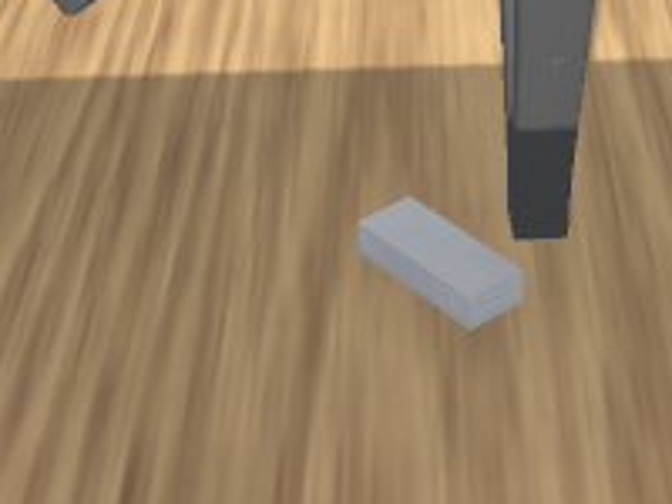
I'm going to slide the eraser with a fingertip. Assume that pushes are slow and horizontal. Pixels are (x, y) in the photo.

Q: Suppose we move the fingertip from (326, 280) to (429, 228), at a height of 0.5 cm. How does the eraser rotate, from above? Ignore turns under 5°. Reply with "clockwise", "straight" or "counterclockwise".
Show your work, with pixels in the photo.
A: In the photo, it goes mostly right.
The center of mass is at (438, 260).
The push's line passes above the center of mass.
Pushing right, above the center of mass, turns it clockwise.
Answer: clockwise
